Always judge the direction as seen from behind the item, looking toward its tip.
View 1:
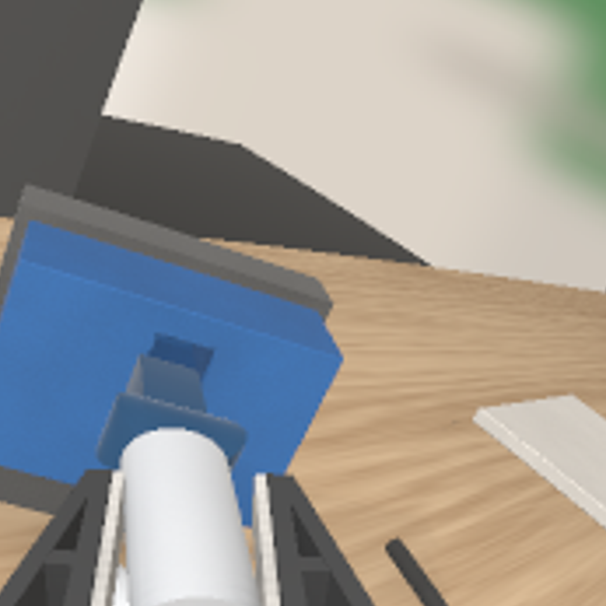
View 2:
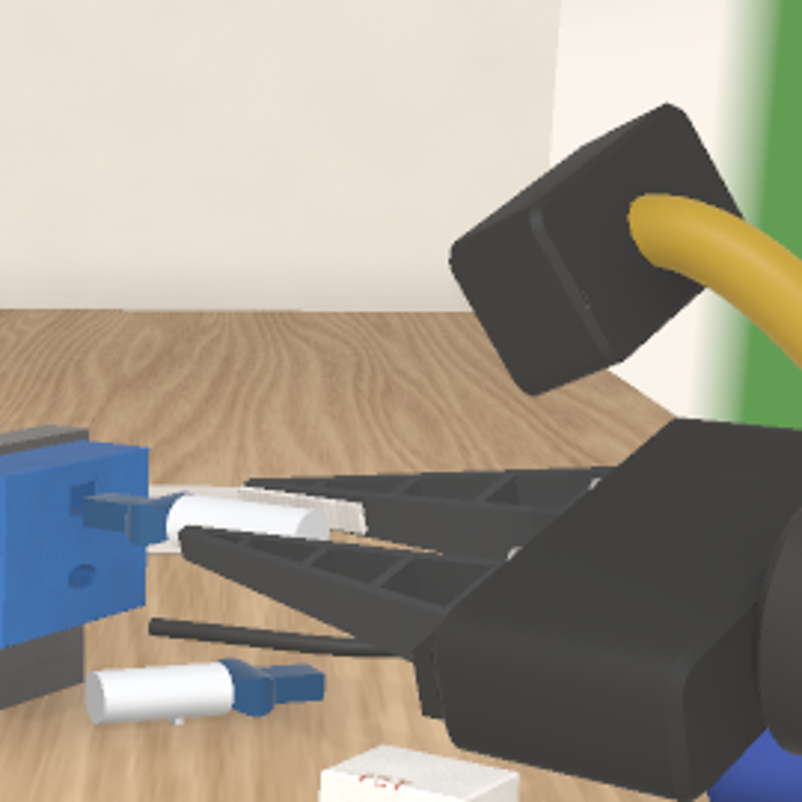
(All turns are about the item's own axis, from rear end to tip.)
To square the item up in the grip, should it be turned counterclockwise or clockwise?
counterclockwise
